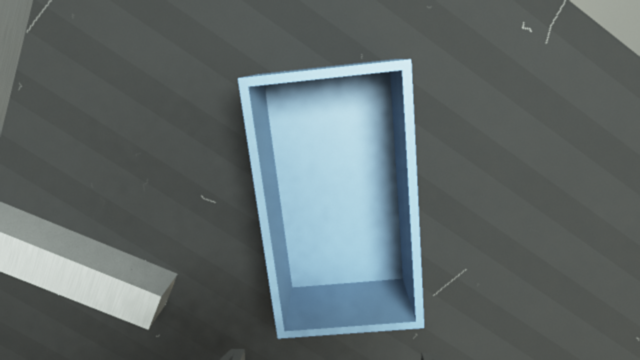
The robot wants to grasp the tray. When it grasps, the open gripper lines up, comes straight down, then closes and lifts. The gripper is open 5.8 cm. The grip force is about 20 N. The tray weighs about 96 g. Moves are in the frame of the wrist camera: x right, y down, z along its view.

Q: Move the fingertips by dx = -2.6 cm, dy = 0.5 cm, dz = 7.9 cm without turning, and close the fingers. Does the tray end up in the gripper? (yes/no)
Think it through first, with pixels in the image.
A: Open fingertips: (221, 303) and (334, 305)
Their height above the table: 5.2 cm
Way in: clear.
Between the pads: nothing. They close 0.3 cm short of it.
Answer: no
